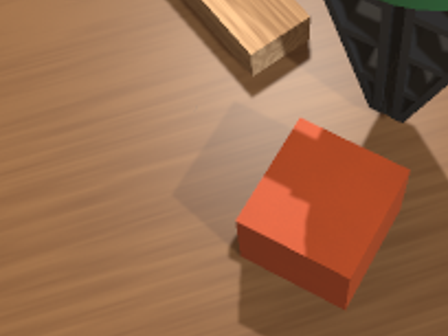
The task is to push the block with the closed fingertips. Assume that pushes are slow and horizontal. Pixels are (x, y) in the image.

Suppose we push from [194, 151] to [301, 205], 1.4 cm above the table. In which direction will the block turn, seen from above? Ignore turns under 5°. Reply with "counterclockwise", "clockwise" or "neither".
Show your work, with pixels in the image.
In the image, it goes mostly right.
The center of mass is at [322, 214].
The push's line passes through the center of mass.
Pushing right, through the center of mass, slides it with almost no turn.
Answer: neither
